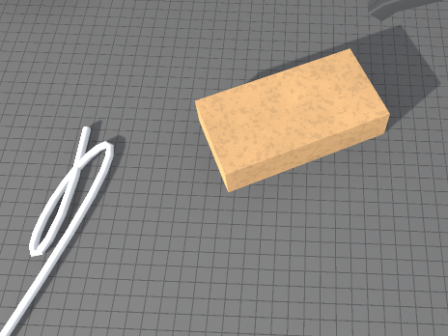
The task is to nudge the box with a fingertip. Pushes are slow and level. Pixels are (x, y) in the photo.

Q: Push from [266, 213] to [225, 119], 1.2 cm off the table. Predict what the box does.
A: It slides, and turns clockwise by about 40° (seen from above).

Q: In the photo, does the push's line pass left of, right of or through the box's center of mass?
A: Left of it

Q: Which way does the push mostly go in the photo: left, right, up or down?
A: up
